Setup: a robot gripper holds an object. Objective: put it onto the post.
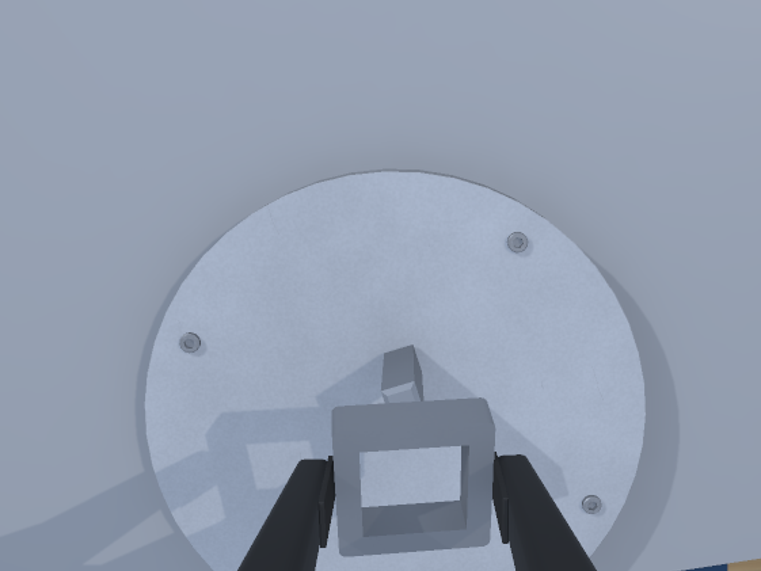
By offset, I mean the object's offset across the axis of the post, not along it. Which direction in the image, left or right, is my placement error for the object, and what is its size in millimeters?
Right, 1.4 mm
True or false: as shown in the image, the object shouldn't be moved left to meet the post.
False
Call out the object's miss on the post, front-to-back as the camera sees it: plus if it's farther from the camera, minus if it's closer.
+4.2 mm
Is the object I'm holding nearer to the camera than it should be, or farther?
It's farther than it should be.
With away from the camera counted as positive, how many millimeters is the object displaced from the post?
4.2 mm
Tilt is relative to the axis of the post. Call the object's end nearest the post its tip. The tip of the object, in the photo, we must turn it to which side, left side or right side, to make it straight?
right
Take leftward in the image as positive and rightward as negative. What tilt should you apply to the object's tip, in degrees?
-5°
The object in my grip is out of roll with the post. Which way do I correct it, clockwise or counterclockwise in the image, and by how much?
Counterclockwise, by 16°.
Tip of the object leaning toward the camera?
Yes
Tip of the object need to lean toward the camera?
No
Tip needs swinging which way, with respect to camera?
Away from the camera.
